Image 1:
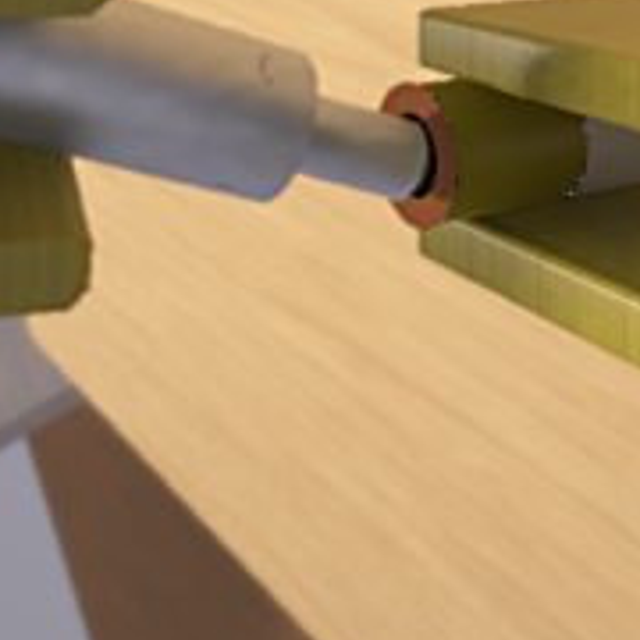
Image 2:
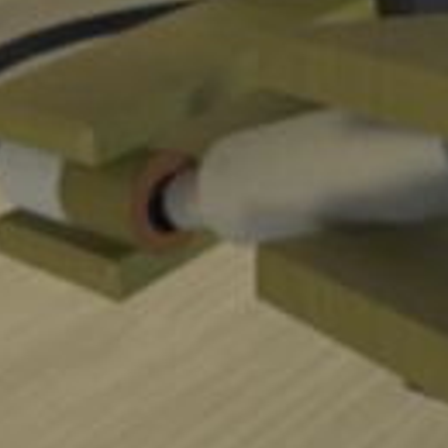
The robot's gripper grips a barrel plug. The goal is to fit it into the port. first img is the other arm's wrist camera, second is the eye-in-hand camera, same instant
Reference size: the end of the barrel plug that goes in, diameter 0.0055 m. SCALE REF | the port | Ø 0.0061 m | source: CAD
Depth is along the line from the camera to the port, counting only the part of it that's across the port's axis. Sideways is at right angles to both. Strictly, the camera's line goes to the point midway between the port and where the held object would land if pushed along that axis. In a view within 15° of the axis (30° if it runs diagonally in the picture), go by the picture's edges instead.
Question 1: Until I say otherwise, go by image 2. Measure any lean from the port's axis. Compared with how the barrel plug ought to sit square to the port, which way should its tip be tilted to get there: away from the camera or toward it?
Toward it

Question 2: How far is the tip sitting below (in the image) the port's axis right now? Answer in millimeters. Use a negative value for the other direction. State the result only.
-0.5

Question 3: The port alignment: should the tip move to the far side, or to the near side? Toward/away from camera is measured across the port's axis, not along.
near side

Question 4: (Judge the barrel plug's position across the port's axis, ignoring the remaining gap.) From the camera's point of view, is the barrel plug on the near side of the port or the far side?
The far side.

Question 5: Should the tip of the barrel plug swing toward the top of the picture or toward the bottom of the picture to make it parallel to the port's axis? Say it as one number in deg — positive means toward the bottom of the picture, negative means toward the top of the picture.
-13.8

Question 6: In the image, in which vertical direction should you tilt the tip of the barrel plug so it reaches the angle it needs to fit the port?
Up
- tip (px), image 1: [413, 163]
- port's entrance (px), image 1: [413, 155]
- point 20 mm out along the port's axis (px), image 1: [152, 199]
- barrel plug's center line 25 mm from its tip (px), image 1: [83, 70]
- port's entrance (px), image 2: [169, 203]
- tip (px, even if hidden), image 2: [184, 202]
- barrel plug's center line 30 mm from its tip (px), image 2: [375, 162]
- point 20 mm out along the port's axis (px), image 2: [321, 248]
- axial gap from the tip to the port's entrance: 0.8 mm
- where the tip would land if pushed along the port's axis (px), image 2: [178, 200]
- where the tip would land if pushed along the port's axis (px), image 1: [423, 161]

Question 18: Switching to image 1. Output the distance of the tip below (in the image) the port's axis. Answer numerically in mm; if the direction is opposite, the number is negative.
0.6

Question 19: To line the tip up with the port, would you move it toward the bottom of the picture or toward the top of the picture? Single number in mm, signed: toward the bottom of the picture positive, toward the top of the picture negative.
-0.6
